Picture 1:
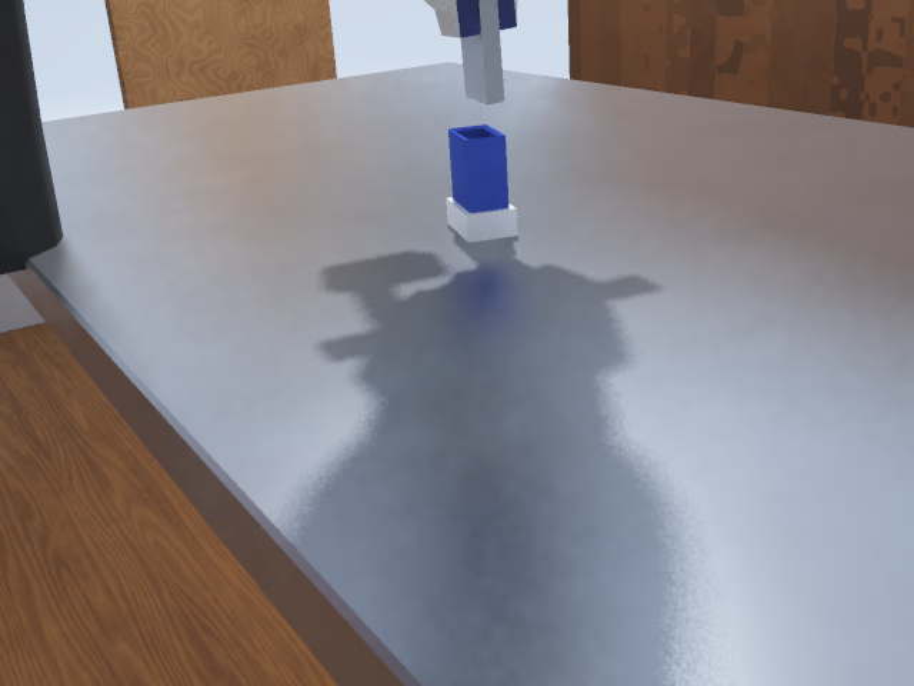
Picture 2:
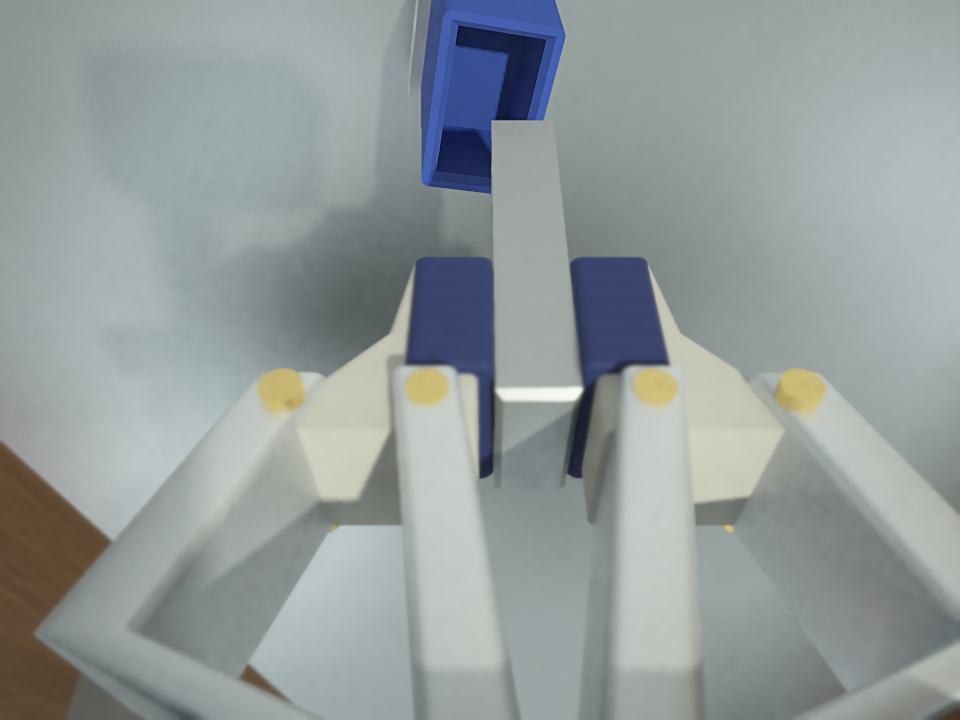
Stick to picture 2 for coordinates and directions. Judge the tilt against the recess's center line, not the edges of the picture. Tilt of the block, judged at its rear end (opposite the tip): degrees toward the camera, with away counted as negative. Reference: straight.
-3°

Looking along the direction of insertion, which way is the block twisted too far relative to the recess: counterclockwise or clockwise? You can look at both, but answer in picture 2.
counterclockwise

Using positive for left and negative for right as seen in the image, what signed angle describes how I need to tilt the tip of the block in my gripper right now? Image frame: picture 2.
4°

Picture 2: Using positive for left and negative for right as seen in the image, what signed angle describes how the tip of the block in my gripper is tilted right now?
-4°

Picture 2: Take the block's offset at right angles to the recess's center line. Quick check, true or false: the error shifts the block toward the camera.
False

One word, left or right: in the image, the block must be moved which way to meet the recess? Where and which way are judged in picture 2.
left
